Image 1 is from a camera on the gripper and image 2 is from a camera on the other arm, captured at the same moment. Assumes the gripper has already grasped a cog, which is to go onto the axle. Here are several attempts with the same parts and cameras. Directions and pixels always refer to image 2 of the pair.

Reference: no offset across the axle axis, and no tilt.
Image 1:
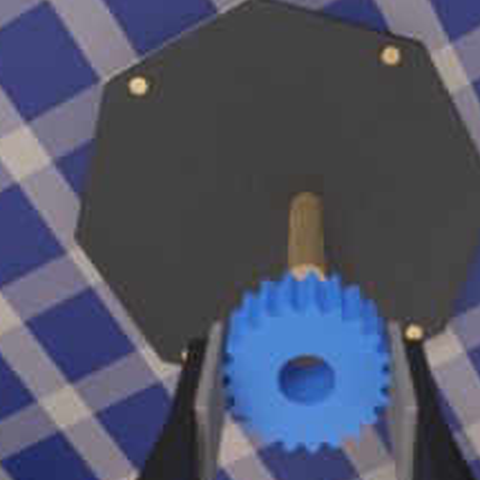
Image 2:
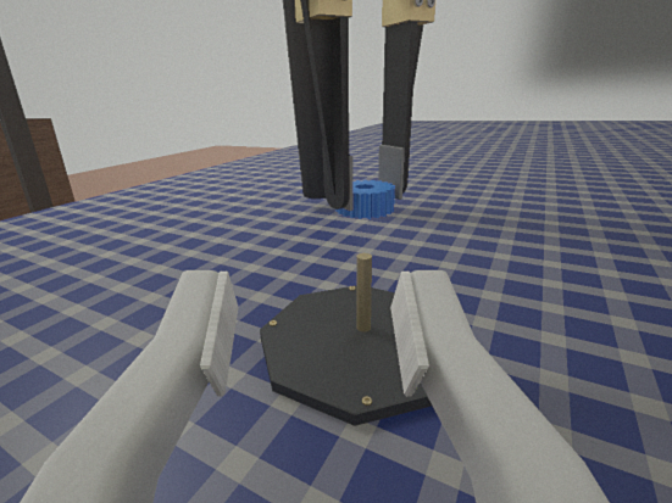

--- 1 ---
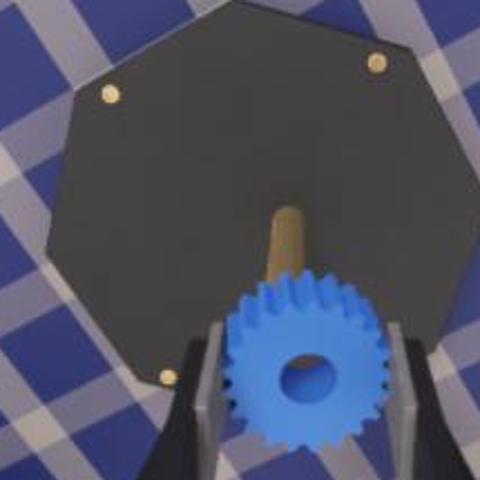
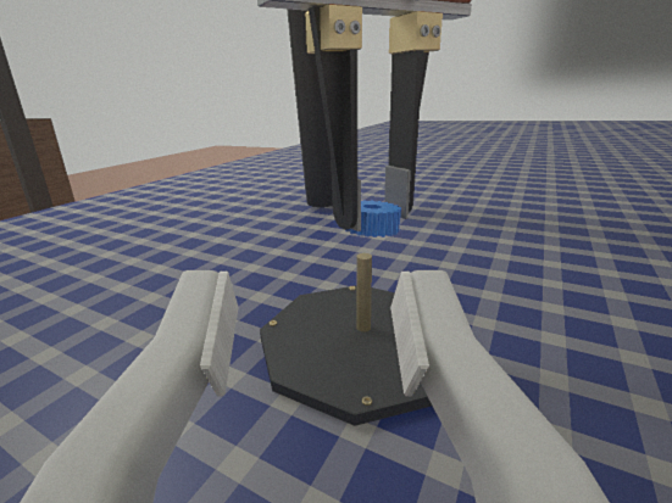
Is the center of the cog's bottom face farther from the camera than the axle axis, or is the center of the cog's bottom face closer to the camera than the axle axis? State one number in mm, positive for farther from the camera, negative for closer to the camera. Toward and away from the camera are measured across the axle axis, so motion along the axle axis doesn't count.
2.2

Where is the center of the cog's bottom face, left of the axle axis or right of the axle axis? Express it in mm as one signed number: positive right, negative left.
3.5
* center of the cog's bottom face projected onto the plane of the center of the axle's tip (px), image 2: (370, 254)
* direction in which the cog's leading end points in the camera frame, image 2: [-0.02, 0.95, 0.32]

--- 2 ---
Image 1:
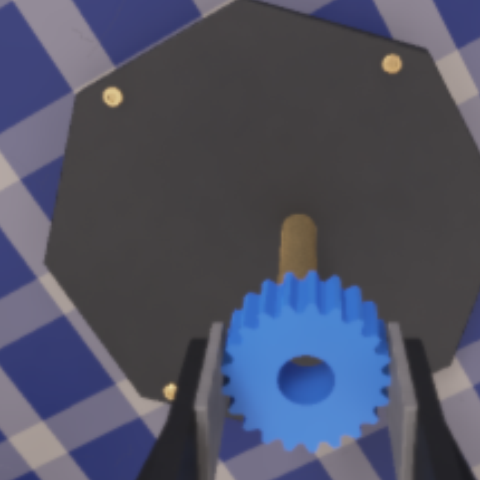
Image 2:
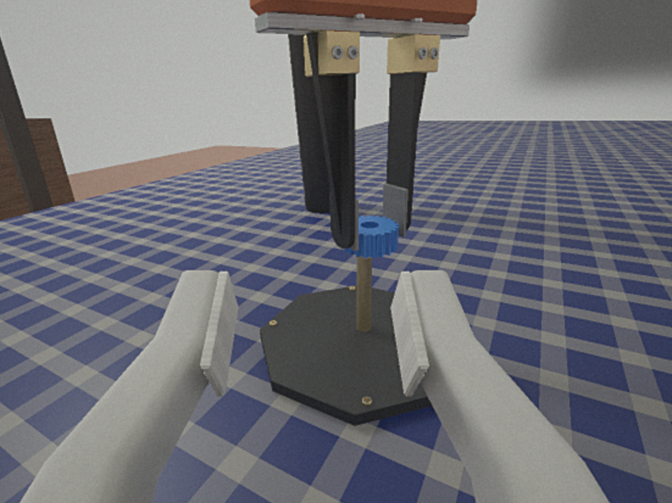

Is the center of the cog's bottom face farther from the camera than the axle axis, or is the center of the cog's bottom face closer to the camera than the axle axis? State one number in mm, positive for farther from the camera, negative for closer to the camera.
-0.2

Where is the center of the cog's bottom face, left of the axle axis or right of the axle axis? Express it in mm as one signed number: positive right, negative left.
3.0
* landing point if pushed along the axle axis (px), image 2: (369, 256)
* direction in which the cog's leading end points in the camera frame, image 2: [0.05, 0.92, 0.39]
